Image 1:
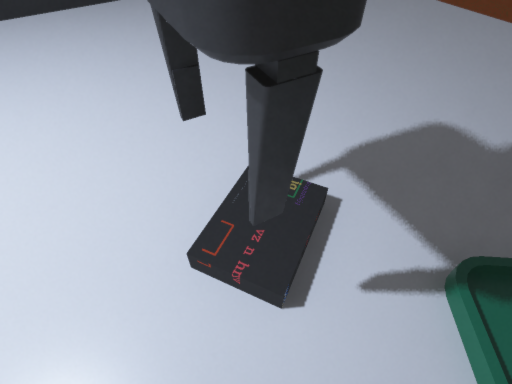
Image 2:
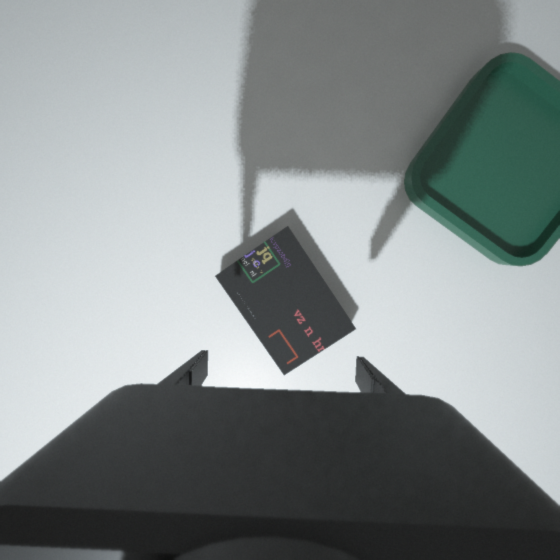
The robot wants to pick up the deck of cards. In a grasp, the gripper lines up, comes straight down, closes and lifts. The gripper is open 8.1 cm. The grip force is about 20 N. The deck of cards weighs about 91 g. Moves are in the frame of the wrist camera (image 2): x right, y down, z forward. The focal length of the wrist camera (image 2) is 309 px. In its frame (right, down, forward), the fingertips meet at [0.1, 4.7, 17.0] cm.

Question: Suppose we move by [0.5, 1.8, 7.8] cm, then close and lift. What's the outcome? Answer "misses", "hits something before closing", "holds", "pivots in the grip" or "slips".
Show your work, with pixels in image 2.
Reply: Open fingertips: [237, 359] and [338, 363]
Their height above the table: 0.7 cm
Way in: clear.
The fingers overlap it by 1.2 cm from their tips.
They meet a corner or a slope.
That's too steep for friction to hold.
Answer: slips

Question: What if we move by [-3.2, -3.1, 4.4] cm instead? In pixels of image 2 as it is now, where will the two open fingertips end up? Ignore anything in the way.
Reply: [176, 300] and [293, 305]

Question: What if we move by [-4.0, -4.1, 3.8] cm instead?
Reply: [161, 286] and [281, 290]

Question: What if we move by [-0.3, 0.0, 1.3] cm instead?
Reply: [209, 356] and [345, 362]

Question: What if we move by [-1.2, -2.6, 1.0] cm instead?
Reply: [192, 313] and [331, 318]

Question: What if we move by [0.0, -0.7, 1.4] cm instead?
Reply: [213, 343] and [349, 349]

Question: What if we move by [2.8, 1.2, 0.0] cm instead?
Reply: [259, 383] and [407, 389]

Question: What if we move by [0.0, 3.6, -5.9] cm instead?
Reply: [170, 507] and [396, 518]
